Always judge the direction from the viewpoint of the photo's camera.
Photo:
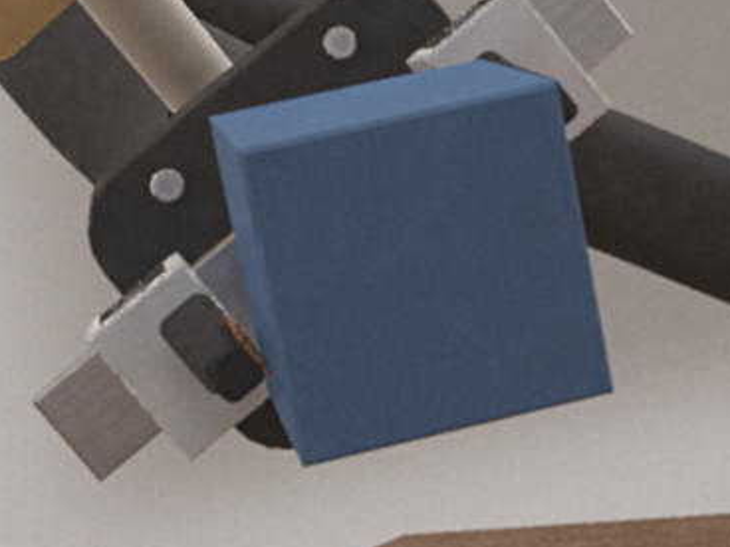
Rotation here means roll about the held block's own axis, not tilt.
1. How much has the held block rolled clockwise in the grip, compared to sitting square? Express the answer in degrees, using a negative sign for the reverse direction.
27

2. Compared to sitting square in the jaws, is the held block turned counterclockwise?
no
